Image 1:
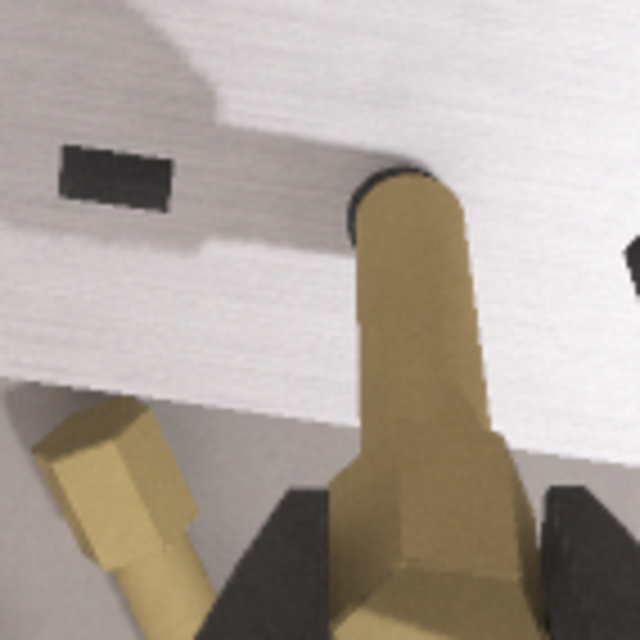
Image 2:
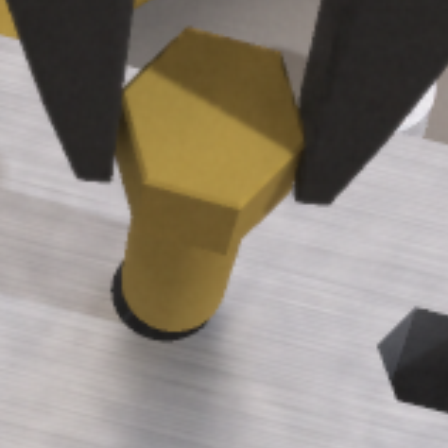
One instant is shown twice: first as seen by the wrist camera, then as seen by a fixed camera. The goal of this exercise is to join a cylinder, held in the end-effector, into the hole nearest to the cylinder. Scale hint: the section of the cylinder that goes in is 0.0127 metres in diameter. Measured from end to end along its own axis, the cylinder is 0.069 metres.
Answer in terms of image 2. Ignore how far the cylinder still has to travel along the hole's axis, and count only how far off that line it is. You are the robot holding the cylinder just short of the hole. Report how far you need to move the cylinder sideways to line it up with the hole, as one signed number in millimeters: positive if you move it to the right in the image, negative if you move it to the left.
-0.9 mm

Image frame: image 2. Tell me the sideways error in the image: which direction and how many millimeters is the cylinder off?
Right, 0.9 mm

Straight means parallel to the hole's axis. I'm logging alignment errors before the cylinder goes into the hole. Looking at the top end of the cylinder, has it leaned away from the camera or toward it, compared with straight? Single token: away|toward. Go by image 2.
toward
